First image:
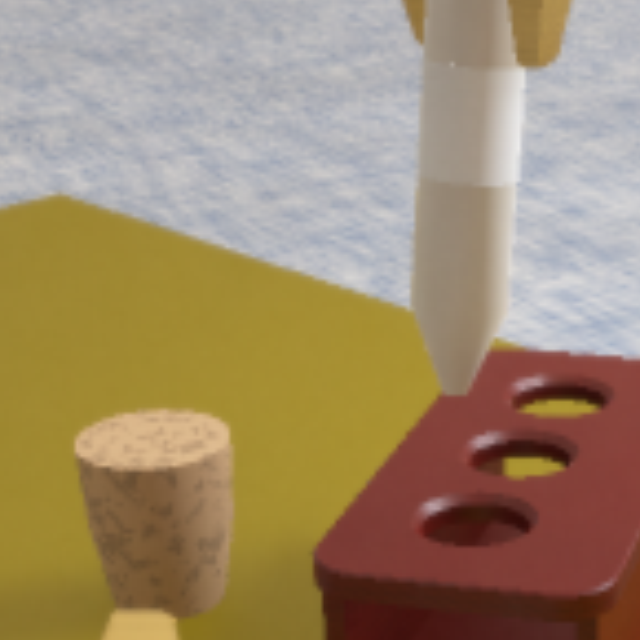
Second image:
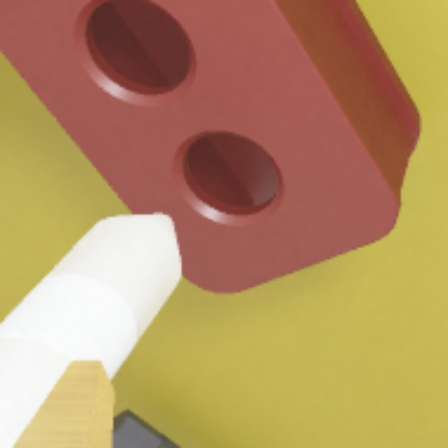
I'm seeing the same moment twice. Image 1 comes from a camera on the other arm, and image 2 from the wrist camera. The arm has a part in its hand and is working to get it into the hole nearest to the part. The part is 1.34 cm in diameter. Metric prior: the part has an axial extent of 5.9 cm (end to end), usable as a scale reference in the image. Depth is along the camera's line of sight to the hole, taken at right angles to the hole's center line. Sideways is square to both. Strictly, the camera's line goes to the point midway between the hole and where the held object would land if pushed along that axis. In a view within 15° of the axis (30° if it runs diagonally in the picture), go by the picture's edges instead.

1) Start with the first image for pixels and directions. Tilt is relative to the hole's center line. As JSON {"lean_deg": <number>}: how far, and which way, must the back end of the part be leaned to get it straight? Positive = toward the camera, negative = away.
{"lean_deg": 6}

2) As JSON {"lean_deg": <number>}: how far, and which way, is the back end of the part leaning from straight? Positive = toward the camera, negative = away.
{"lean_deg": -6}

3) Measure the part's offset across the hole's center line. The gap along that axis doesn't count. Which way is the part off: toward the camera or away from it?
Away from the camera, 5 mm.

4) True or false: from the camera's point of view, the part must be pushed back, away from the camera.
False

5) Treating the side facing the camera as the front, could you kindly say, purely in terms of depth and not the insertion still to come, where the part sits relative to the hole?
Behind it

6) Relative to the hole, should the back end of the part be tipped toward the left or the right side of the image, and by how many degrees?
Toward the left side, 6 degrees

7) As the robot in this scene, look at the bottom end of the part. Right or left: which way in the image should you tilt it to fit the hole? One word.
right

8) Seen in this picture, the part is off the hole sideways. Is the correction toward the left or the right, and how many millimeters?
Toward the right, 2 mm
